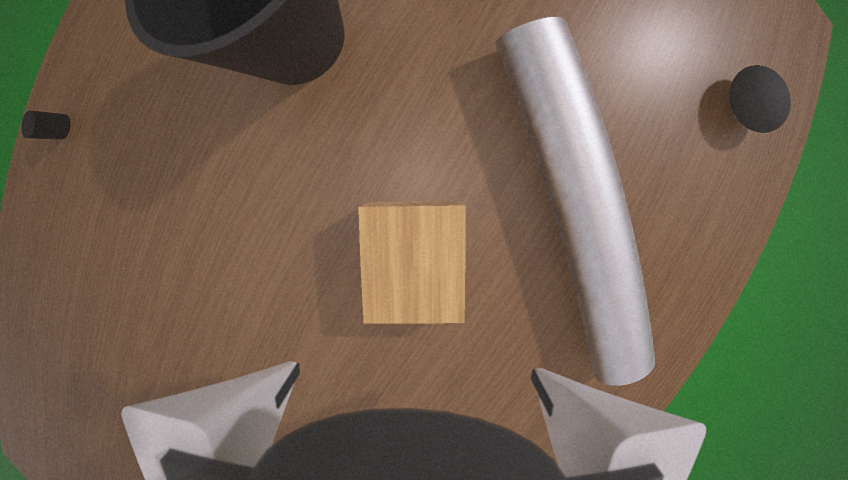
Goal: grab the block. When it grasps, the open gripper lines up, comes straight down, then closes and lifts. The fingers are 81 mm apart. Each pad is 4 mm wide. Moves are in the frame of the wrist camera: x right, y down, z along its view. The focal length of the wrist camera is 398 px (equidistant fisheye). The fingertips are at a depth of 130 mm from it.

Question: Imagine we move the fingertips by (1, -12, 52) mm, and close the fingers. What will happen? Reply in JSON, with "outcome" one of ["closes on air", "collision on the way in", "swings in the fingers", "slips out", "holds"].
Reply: {"outcome": "holds"}

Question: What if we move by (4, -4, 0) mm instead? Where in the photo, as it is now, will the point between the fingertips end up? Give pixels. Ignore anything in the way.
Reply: (426, 363)
